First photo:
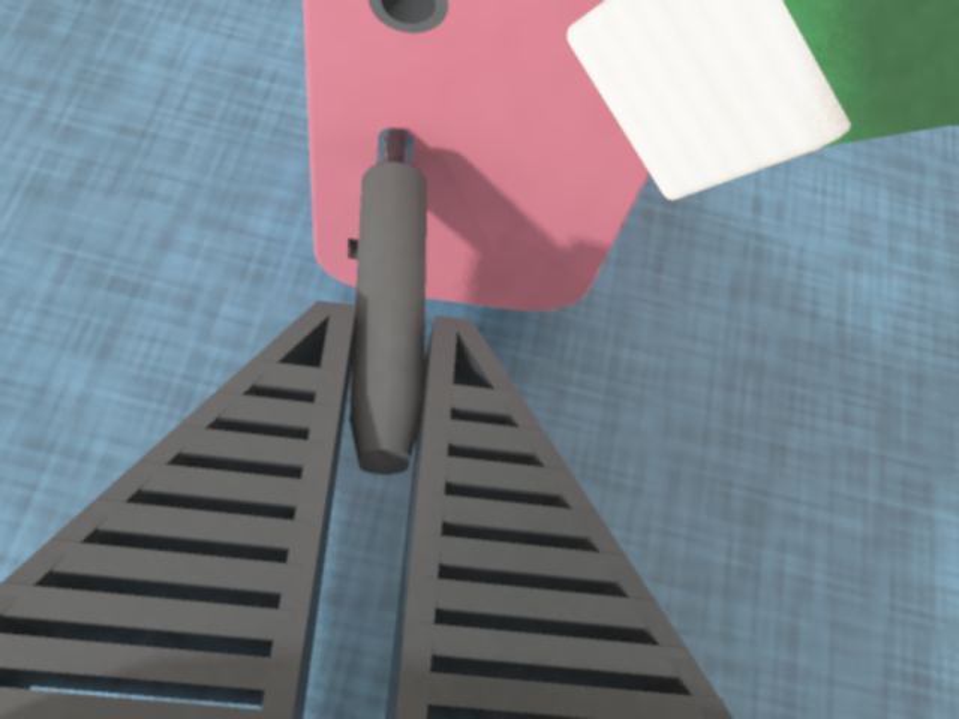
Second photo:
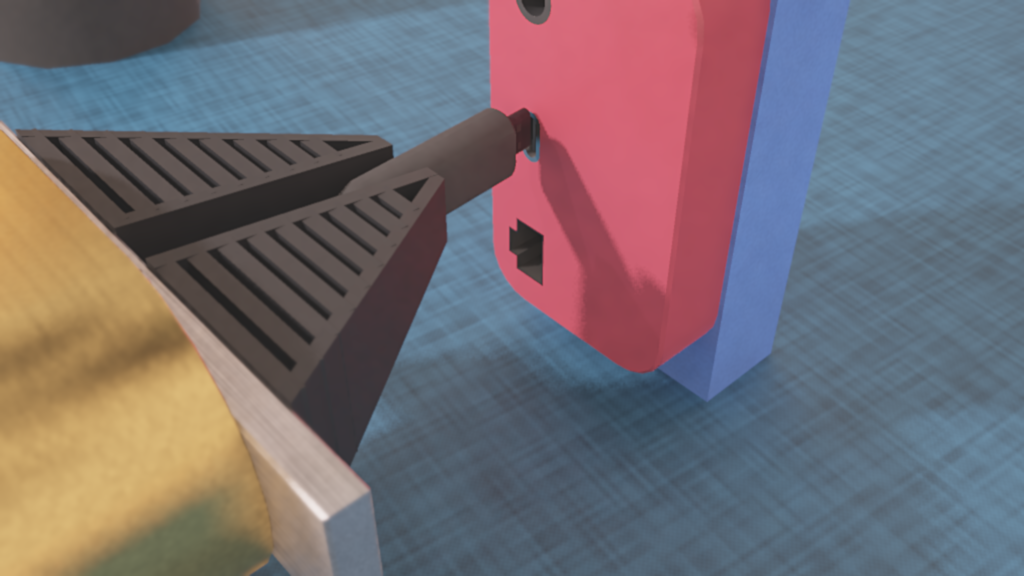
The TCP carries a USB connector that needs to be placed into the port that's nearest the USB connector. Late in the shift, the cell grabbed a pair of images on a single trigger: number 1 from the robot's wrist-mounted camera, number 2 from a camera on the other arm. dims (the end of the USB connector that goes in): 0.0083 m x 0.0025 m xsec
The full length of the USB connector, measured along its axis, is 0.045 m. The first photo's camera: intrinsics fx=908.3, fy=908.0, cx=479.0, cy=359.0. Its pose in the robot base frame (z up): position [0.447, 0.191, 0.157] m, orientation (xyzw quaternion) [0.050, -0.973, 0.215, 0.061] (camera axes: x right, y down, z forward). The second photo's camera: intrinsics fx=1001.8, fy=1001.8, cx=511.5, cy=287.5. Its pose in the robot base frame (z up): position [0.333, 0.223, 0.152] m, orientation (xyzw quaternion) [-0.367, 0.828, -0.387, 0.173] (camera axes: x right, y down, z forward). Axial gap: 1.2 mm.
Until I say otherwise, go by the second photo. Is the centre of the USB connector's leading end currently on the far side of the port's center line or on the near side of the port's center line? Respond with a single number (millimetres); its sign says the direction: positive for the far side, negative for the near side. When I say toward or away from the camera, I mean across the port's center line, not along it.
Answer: -1.7
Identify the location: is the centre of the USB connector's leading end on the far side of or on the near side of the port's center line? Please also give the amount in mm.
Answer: near side, 1.7 mm
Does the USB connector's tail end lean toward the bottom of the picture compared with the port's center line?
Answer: yes
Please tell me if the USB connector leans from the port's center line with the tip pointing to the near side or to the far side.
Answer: far side
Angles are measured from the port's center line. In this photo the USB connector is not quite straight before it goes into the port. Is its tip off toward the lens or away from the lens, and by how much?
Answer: Away from the lens, 3.5°
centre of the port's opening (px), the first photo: (394, 152)
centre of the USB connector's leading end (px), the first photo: (395, 147)
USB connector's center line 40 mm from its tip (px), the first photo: (385, 425)
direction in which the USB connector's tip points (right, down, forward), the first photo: [-0.01, -0.91, 0.41]
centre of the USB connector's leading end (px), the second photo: (526, 127)
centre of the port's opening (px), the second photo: (531, 136)
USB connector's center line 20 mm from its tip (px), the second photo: (447, 171)
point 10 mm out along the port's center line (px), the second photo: (490, 156)
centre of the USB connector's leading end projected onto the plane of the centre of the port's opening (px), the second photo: (531, 125)
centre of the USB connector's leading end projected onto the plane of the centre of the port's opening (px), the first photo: (396, 140)
